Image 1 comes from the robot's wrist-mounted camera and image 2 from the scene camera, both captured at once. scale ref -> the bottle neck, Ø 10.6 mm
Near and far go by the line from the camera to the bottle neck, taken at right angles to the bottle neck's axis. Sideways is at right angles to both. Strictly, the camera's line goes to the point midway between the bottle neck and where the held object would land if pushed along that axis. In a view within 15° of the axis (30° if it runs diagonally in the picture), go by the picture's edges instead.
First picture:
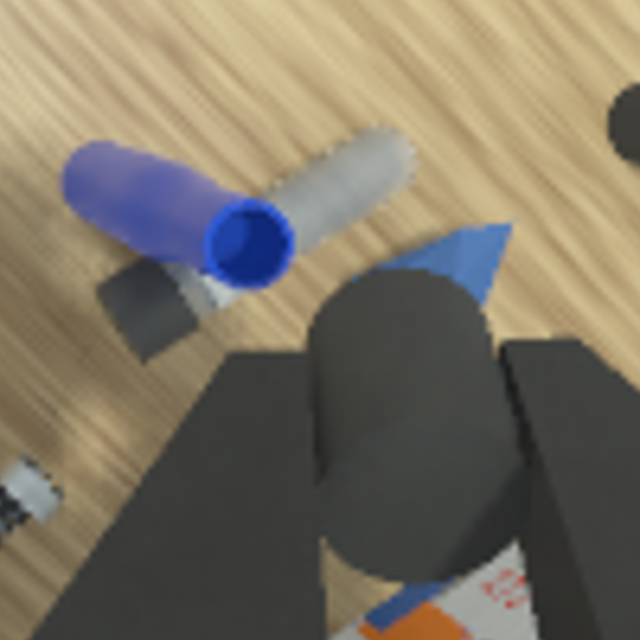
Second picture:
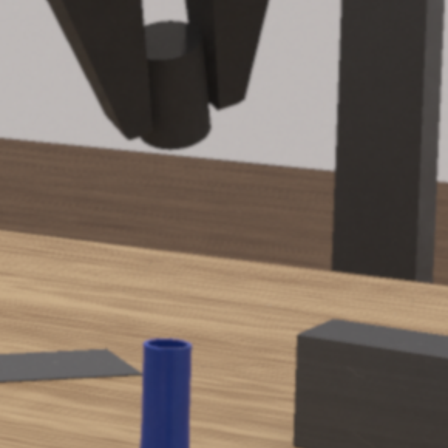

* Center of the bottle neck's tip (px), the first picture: (249, 245)
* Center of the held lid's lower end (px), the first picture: (397, 344)
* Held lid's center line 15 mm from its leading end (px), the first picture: (414, 443)
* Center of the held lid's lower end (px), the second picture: (174, 130)
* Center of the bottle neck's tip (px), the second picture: (167, 343)
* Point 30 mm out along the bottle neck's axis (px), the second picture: (171, 208)
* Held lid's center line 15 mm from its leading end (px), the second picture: (168, 71)
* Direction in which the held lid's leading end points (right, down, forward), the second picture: [0.19, 0.83, 0.53]
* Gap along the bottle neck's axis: 47.5 mm
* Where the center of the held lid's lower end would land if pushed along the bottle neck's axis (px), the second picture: (169, 347)
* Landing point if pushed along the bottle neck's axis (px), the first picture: (243, 272)

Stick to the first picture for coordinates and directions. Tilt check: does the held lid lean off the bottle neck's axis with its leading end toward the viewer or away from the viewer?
Away

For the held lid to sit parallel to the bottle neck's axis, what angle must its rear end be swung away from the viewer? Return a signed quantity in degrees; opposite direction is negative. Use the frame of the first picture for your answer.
+5

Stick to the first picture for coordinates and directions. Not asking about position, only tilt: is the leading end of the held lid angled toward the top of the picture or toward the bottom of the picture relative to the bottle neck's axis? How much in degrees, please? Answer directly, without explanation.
Up, 26°

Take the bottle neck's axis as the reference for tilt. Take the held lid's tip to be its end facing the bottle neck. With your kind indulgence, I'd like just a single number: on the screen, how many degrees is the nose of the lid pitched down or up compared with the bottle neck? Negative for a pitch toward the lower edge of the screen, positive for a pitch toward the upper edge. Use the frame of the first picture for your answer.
+26°

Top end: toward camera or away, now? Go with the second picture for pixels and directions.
toward

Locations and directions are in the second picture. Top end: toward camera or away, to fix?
away
